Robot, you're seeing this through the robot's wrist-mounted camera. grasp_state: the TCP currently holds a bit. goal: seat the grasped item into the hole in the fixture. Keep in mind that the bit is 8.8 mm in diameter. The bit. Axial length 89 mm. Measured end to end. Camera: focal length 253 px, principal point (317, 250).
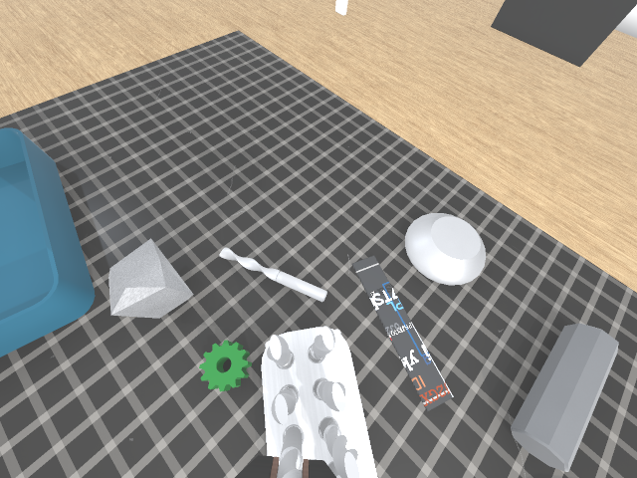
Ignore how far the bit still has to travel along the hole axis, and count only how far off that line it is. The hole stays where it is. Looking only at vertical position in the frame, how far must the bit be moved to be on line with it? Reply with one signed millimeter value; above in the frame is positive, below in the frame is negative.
-0.7 mm
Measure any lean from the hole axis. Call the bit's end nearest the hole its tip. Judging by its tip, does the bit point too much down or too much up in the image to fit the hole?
up
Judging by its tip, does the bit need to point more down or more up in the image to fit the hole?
down
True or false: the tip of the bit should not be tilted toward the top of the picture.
True
